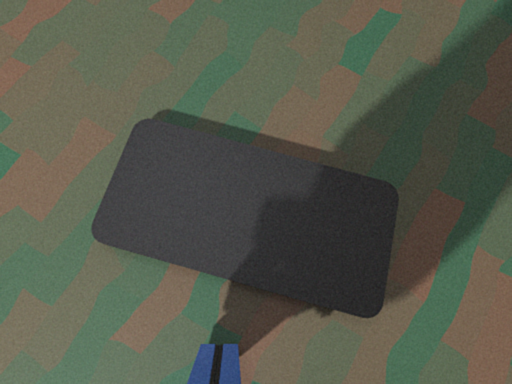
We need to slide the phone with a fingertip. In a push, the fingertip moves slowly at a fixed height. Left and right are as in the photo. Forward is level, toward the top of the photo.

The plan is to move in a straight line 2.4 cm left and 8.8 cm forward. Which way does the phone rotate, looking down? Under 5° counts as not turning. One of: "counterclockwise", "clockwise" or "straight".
clockwise
